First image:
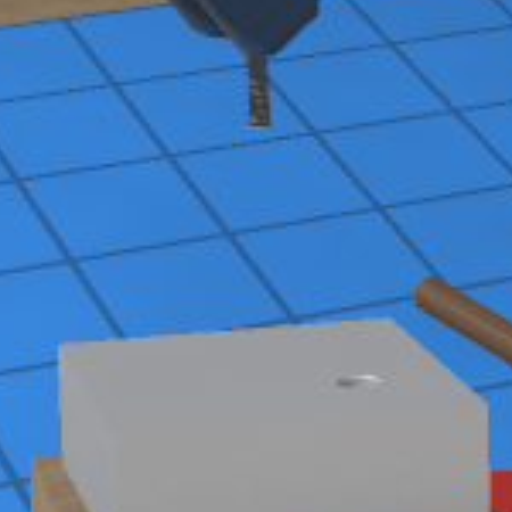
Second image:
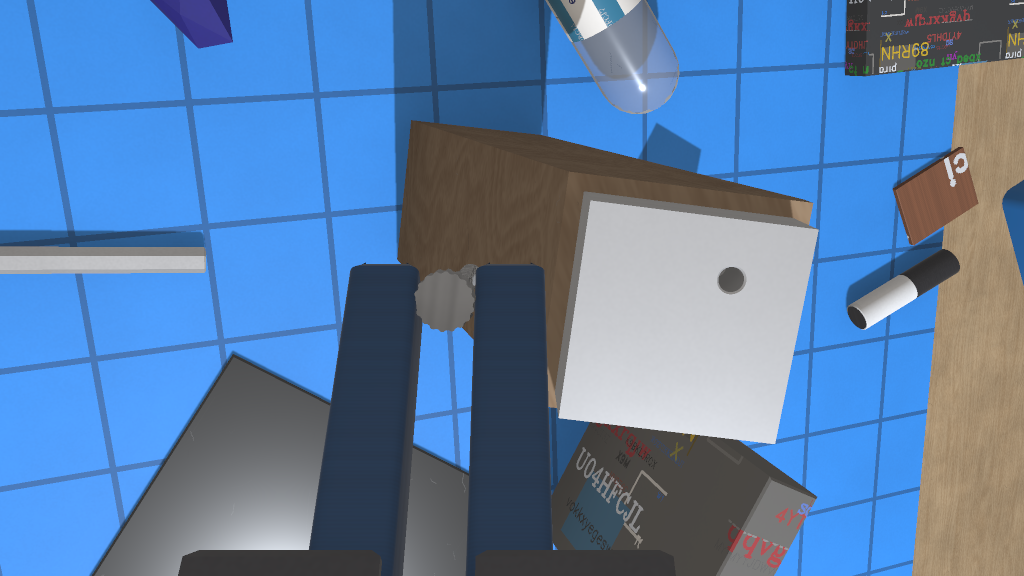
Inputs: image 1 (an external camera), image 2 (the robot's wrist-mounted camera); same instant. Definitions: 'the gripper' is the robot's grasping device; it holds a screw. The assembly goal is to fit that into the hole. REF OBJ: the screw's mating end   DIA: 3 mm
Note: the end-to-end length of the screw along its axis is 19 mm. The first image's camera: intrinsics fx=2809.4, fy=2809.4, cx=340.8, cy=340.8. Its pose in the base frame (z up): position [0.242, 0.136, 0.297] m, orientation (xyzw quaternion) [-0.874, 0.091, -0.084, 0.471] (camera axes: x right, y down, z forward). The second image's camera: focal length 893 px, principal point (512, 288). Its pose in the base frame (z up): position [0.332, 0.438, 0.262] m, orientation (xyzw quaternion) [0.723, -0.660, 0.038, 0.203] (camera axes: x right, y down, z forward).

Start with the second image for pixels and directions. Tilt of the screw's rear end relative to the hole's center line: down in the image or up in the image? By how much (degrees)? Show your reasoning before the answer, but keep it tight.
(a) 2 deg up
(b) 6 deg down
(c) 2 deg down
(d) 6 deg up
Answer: Tip at (471, 274)
10 mm back along its center line: (458, 287)
If it were straight, that would be at (467, 290)
The difference has a component of 2.3 px up in the image
At about 7.75 px/mm, that's 2.3 / 7.75 = 0.3 mm
Its rear end leans asin(0.3 / 10) = 2° that way, so its tip points down in the image
So: a
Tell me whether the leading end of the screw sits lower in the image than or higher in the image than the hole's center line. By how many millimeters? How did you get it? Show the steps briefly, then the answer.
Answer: Tip at (471, 274), hole at (731, 279)
Gap along the axis ≈ 18.5 mm
Pushed straight in, it lands at (476, 250)
Its miss has a component of 29.2 px up in the image
Scale that way ≈ 6.23 px/mm
Offset = 29.2 / 6.23 = 4.7 mm
So: Higher, 4.7 mm
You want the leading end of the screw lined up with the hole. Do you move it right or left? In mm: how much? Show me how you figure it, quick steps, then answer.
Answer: Tip at (471, 274), hole at (731, 279)
Gap along the axis ≈ 18.5 mm
Pushed straight in, it lands at (476, 250)
Its miss has a component of 255.9 px left
Scale that way ≈ 6.34 px/mm
Offset = 255.9 / 6.34 = 40.4 mm
So: Right, 40.4 mm
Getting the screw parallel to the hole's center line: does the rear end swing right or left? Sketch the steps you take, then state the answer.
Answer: Tip at (471, 274)
10 mm back along its center line: (458, 287)
If it were straight, that would be at (467, 290)
The difference has a component of 9.5 px left
At about 7.94 px/mm, that's 9.5 / 7.94 = 1.2 mm
Its rear end leans asin(1.2 / 10) = 7° that way, so its tip points right
So: Right
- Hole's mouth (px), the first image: (359, 381)
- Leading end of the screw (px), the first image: (260, 128)
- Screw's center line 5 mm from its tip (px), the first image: (258, 82)
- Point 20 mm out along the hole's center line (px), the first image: (355, 182)
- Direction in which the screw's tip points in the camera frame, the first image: [0.03, 0.99, 0.13]
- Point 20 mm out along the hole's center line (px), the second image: (766, 310)
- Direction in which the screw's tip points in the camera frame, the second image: [0.12, -0.18, 0.98]
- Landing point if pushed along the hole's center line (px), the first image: (264, 290)
